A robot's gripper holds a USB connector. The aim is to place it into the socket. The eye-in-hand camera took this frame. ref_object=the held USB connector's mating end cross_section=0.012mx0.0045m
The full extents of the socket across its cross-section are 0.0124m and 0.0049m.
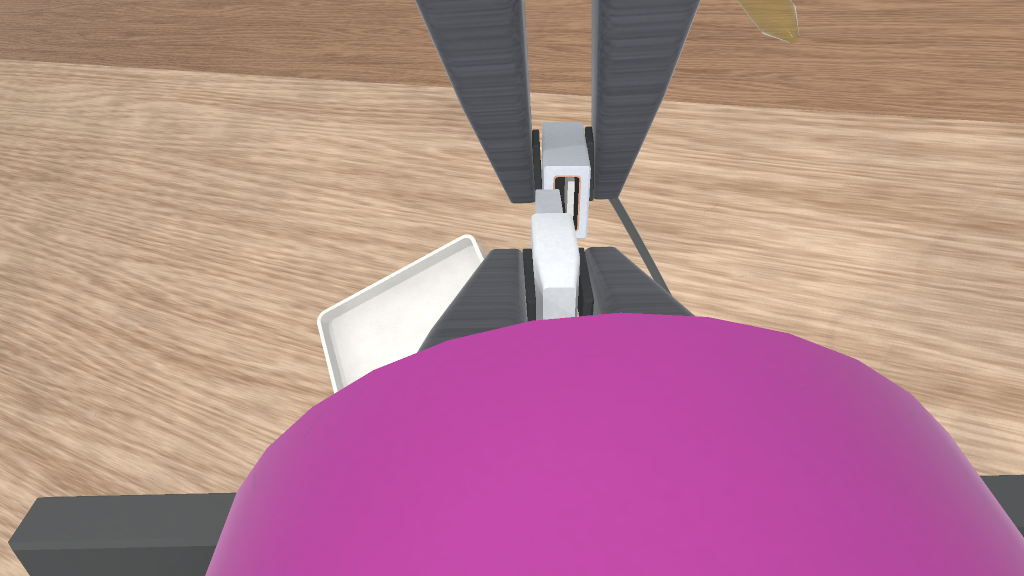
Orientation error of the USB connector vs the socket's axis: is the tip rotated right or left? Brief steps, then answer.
Tip at (546, 217)
30 mm back along its center line: (558, 310)
If it were straight, that would be at (551, 310)
The difference has a component of 7.0 px right
At about 6.41 px/mm, that's 7.0 / 6.41 = 1.1 mm
Its rear end leans asin(1.1 / 30) = 2° that way, so its tip points left
Answer: Left

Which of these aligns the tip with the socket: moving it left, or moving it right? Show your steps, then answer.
Tip at (546, 217), socket at (566, 204)
Gap along the axis ≈ 11.1 mm
Pushed straight in, it lands at (545, 190)
Its miss has a component of 19.6 px left
Scale that way ≈ 4.88 px/mm
Offset = 19.6 / 4.88 = 4.0 mm
Answer: Right

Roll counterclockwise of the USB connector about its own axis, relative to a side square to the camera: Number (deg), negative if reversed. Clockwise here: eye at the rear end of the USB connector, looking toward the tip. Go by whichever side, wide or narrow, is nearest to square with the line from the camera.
-7

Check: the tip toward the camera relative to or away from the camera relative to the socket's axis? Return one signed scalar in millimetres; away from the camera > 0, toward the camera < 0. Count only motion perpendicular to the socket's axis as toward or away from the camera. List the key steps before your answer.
Tip at (546, 217), socket at (566, 204)
Gap along the axis ≈ 11.1 mm
Pushed straight in, it lands at (545, 190)
Its miss has a component of 15.3 px toward the camera
Scale that way ≈ 4.35 px/mm
Offset = 15.3 / 4.35 = 3.5 mm
Answer: -3.5

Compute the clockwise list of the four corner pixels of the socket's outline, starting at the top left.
(555, 177), (579, 177), (577, 230), (553, 230)

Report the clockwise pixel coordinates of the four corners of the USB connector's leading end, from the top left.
(535, 189), (559, 188), (557, 243), (535, 244)

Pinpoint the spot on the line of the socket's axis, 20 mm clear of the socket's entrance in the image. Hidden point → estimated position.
(571, 255)

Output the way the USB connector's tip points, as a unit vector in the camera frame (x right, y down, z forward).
[-0.02, -0.57, 0.82]
